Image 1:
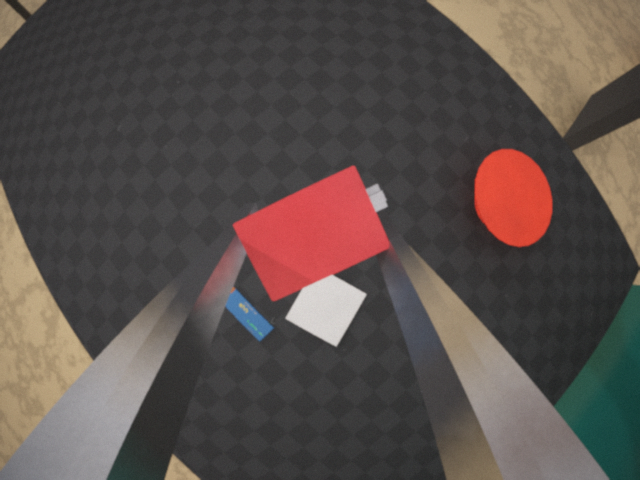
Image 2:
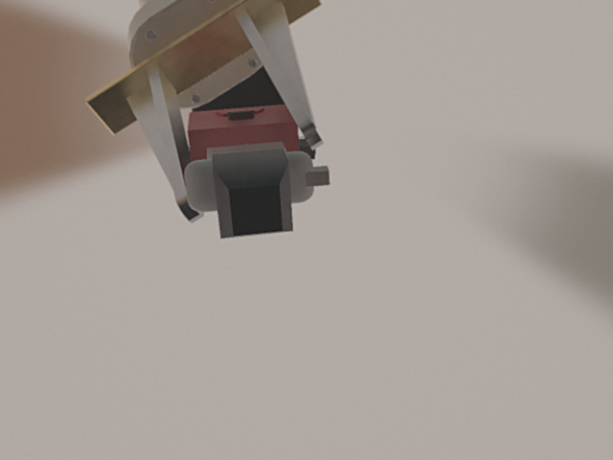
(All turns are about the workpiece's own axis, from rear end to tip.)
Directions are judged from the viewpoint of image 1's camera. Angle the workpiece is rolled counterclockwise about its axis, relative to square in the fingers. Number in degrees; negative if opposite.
27

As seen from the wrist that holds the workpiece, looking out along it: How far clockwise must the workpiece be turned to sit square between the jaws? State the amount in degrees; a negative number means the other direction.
27
